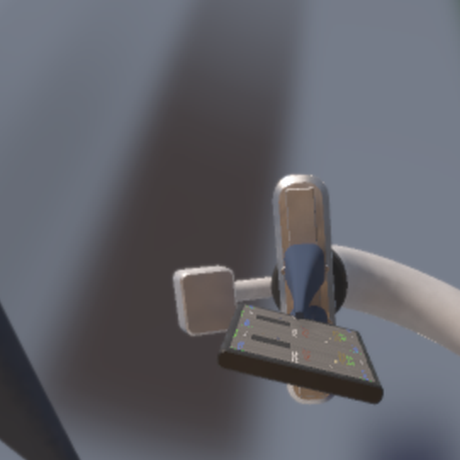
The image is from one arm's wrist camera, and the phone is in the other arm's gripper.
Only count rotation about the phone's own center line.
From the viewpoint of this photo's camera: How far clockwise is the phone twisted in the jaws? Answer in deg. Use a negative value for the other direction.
18
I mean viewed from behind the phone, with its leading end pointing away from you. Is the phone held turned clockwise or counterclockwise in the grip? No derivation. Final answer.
counterclockwise
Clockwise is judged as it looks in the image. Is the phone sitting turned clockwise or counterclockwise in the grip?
clockwise
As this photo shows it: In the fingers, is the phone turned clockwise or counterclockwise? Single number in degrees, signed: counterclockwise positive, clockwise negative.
-18
